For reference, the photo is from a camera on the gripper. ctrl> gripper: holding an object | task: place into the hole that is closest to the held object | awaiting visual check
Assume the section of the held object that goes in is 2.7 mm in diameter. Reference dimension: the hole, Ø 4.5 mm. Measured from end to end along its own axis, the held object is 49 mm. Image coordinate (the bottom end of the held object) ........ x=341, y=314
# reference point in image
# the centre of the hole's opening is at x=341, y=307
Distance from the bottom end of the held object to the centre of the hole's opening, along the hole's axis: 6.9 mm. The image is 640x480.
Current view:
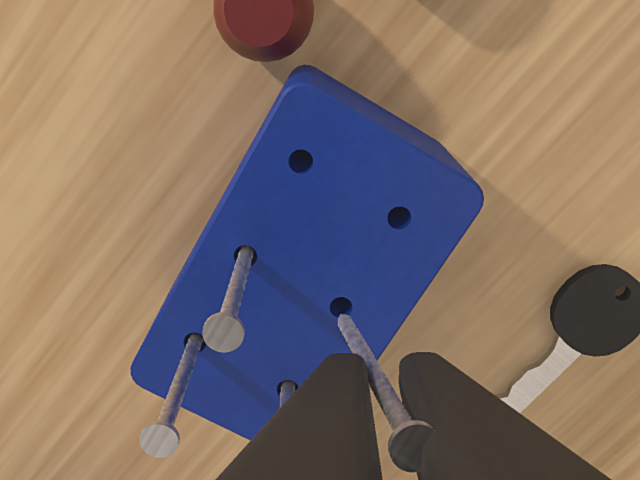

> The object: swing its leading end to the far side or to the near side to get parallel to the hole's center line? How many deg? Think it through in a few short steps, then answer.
Leading end at x=341, y=314
30 mm back along its center line: x=377, y=381
If it were straight, that would be at x=348, y=405
The difference has a component of 20.4 px to the near side
At about 6.2 px/mm, that's 20.4 / 6.2 = 3.3 mm
Its back end leans asin(3.3 / 30) = 6° that way, so its leading end points to the far side
=> 6° to the near side
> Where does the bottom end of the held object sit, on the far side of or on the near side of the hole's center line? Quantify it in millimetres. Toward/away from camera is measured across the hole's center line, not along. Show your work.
Leading end at x=341, y=314, hole at x=341, y=307
Gap along the axis ≈ 6.9 mm
Pushed straight in, it lands at x=339, y=299
Its miss has a component of 8.0 px to the near side
Scale that way ≈ 4.75 px/mm
Offset = 8.0 / 4.75 = 1.7 mm
=> 1.7 mm to the near side
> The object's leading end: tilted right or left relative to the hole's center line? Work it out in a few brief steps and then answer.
Leading end at x=341, y=314
30 mm back along its center line: x=377, y=381
If it were straight, that would be at x=348, y=405
The difference has a component of 31.5 px right
At about 7.12 px/mm, that's 31.5 / 7.12 = 4.4 mm
Its back end leans asin(4.4 / 30) = 8° that way, so its leading end points left
=> Left
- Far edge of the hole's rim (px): x=341, y=317
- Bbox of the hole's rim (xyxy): [329, 297, 352, 317]
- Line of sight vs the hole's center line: 25°
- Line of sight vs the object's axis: 21°
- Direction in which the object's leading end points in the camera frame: [-0.14, -0.21, 0.97]
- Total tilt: 11°
